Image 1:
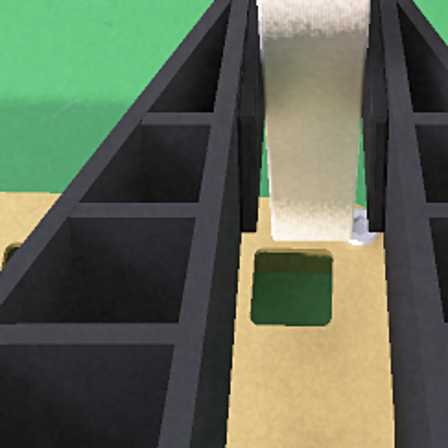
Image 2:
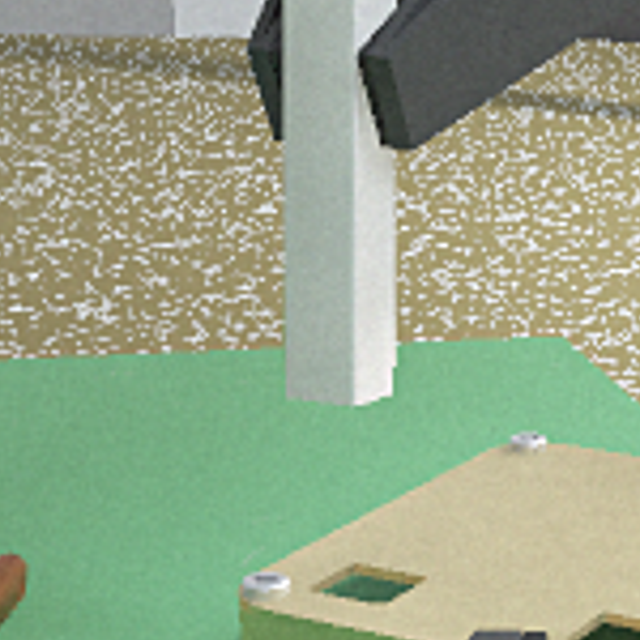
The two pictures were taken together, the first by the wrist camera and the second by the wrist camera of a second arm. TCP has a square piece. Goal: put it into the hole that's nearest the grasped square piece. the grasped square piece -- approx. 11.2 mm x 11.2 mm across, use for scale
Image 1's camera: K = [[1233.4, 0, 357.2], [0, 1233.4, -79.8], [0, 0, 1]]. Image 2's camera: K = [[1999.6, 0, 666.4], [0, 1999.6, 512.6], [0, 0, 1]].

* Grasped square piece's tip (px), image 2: [339, 395]
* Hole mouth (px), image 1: [292, 286]

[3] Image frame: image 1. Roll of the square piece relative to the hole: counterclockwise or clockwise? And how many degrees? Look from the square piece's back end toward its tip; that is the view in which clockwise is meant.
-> Counterclockwise, 2 degrees
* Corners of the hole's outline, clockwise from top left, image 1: [254, 247], [333, 249], [331, 326], [249, 325]
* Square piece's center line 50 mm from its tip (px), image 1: [314, 21]
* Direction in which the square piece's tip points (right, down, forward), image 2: [-0.04, 0.97, 0.26]
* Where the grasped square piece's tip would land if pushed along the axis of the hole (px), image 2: [342, 581]
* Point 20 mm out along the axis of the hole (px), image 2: [366, 448]

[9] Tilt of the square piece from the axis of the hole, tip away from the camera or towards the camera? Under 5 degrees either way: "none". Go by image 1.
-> none

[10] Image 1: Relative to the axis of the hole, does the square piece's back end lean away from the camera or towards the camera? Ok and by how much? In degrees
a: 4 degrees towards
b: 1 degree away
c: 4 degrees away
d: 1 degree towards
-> a
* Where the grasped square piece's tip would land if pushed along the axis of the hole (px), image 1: [314, 280]
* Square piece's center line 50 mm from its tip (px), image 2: [340, 21]
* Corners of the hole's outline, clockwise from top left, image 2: [305, 590], [353, 562], [429, 577], [383, 606]

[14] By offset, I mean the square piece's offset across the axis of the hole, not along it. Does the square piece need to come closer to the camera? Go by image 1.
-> Yes.

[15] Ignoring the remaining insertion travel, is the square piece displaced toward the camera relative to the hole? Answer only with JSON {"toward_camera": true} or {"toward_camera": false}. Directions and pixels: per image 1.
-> {"toward_camera": false}
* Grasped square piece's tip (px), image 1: [312, 202]
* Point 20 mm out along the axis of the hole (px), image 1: [288, 231]
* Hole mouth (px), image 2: [368, 583]

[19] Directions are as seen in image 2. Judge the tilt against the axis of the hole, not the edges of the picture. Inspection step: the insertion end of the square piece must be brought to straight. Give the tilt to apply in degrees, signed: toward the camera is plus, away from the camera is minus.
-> -4°

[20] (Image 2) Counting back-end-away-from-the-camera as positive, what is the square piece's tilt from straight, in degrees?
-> 4 degrees
